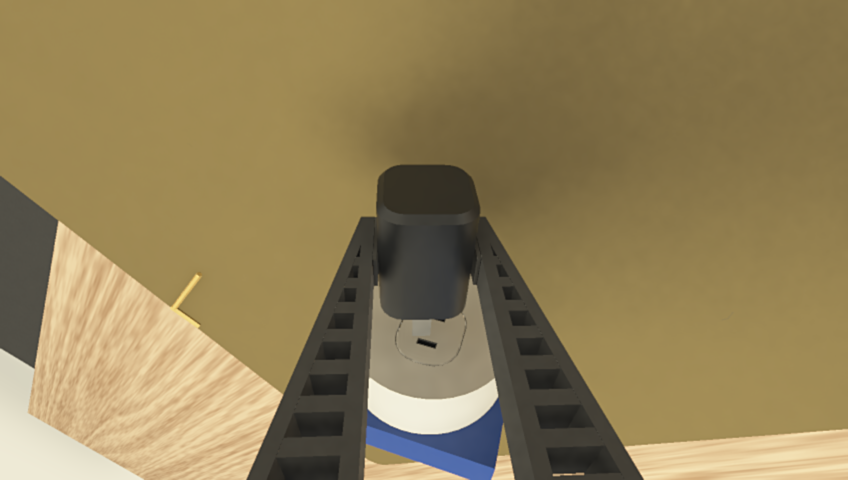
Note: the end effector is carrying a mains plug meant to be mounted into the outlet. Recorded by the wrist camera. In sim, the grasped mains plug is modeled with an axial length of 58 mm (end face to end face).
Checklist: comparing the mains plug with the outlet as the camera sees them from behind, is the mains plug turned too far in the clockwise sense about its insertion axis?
No

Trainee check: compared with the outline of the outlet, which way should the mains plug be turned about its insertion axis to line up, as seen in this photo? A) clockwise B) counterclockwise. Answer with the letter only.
A
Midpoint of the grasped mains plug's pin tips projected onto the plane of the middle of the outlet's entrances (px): (419, 331)
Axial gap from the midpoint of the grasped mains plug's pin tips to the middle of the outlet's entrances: 6.6 mm

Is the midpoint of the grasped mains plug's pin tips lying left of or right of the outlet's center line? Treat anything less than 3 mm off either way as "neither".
Left

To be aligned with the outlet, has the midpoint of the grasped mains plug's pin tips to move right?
Yes
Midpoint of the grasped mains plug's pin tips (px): (420, 320)
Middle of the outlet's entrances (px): (431, 329)

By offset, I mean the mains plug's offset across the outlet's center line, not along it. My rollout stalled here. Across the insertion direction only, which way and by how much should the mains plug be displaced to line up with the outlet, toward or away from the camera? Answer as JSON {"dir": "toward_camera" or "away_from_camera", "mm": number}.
{"dir": "away_from_camera", "mm": 1.2}

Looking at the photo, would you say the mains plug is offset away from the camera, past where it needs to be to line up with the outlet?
No
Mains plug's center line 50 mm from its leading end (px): (426, 210)
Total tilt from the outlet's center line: 0.0 degrees
